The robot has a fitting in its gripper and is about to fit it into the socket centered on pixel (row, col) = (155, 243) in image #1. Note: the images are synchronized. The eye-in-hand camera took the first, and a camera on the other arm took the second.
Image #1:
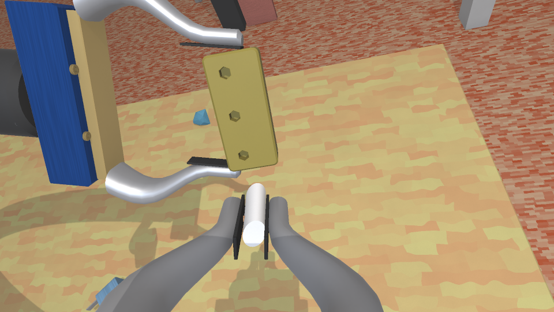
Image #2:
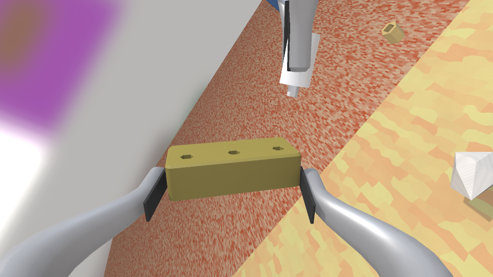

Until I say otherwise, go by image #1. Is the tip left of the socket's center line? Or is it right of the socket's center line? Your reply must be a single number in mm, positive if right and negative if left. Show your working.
Tip at [256, 188], socket at [243, 155]
Gap along the axis ≈ 23.0 mm
Pushed straight in, it lands at [258, 168]
Its miss has a component of 17.2 px right
Scale that way ≈ 1.91 px/mm
Offset = 17.2 / 1.91 = 9.0 mm
Answer: 9.0
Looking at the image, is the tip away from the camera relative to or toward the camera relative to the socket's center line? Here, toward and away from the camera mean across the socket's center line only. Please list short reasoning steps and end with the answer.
Image #1: tip at [256, 188], socket at [243, 155]
Image #2: tip at [291, 96], socket at [278, 148]
Let g be the gap along the axis, d the offset away from image #1's camera, and s the offset to the right in image #1
s ≈ 9.0 mm
In image #1 it looks 13.0 mm out along the axis: 0.37 g + 0.93 d - 0.07 s = 13.0
In image #2 it looks 24.5 mm out along the axis: 0.94 g - 0.02 d + 0.34 s = 24.5
Solving: g = 22.9 mm, d = 5.5 mm
Answer: Away
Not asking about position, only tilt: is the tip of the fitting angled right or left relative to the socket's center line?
Left
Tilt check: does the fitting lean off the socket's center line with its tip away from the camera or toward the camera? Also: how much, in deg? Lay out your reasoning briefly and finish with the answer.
Tip at [256, 188]
20 mm back along its center line: [254, 218]
If it were straight, that would be at [253, 211]
The difference has a component of 7.0 px away from the camera
At about 2.16 px/mm, that's 7.0 / 2.16 = 3.2 mm
Its tail end leans asin(3.2 / 20) = 9° that way, so its tip points toward the camera
Answer: Toward, 9°
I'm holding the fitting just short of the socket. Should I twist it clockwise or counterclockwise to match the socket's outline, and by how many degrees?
Counterclockwise, 22 degrees.
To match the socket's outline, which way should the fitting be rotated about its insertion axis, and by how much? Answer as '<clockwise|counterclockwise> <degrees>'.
counterclockwise 22
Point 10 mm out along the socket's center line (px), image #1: [241, 163]
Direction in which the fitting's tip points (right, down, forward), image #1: [-0.03, -0.52, 0.86]
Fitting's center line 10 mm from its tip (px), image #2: [296, 75]
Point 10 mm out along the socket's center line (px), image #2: [278, 127]
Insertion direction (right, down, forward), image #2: [0.02, 0.95, 0.31]
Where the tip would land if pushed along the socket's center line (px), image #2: [290, 142]
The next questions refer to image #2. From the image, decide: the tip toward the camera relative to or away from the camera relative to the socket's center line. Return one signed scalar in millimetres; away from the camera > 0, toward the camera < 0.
8.8
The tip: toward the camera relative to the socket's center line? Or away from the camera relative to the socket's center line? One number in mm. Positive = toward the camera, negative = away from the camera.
-8.8
